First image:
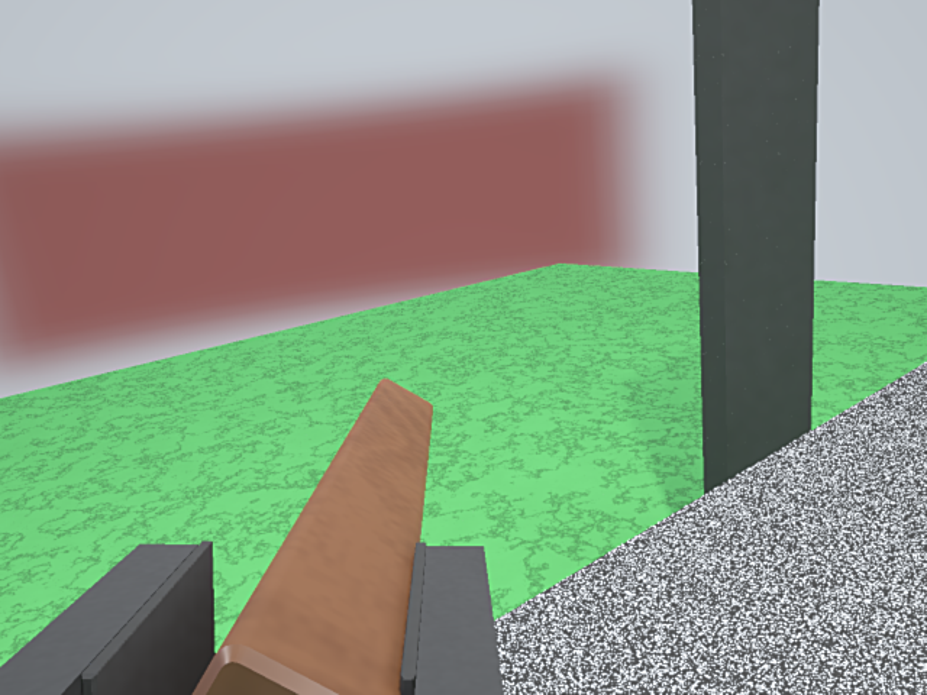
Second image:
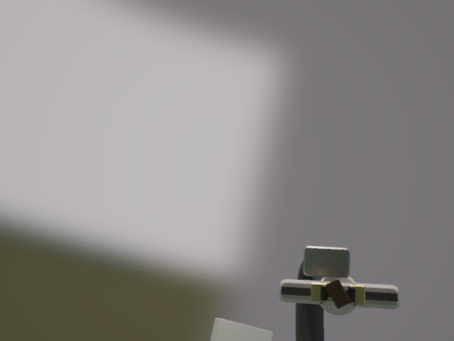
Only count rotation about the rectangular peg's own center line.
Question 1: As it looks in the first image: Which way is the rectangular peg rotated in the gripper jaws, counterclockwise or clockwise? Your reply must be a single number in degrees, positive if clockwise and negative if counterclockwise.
29

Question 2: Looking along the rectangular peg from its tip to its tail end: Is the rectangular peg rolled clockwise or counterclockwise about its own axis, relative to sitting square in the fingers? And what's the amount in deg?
counterclockwise, 29°
